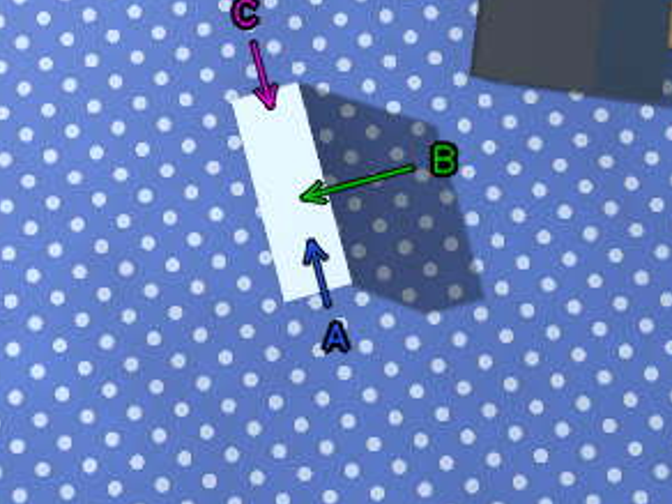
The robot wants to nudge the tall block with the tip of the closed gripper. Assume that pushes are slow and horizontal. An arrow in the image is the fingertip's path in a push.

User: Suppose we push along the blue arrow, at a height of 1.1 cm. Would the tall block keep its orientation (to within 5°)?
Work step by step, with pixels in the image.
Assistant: The push goes from (327, 305) to (311, 242).
In the image, it goes mostly up.
The center of mass is at (291, 179). Projected to the push's height, it's at (291, 173).
The push's line passes through the center of mass.
Pushing up, through the center of mass, slides it with almost no turn.
Answer: Yes
